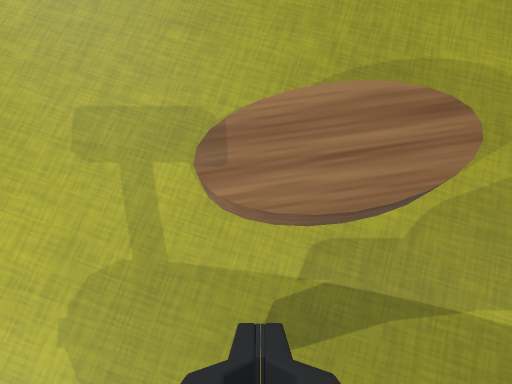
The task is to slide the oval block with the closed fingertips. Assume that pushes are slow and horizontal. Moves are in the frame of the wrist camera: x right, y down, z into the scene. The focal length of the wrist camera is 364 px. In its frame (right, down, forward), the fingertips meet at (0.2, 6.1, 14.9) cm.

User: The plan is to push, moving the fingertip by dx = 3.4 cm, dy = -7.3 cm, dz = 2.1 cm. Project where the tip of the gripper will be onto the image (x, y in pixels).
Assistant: (331, 167)

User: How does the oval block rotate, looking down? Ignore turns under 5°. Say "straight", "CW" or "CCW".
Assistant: straight
